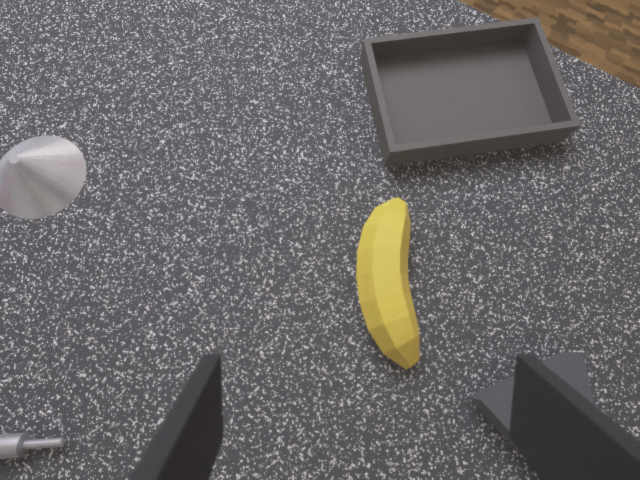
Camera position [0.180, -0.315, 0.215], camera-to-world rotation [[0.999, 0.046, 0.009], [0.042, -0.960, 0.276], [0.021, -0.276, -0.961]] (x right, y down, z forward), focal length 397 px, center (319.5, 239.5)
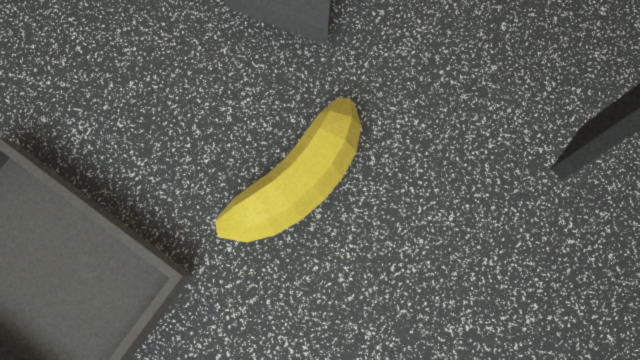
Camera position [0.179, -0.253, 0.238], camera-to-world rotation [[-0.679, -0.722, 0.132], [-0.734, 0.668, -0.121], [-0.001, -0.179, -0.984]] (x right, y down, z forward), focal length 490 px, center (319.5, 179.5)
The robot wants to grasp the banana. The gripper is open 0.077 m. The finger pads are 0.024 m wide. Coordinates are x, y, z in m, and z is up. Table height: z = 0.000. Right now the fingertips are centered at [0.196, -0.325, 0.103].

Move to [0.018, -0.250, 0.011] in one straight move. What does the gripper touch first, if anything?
Nothing

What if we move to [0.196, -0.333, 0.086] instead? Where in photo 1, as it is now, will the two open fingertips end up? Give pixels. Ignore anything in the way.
[232, 418] and [486, 418]

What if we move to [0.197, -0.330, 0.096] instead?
[230, 413] and [506, 413]

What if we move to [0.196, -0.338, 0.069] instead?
[240, 425] and [466, 424]

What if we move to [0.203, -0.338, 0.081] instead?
[258, 432] and [505, 432]
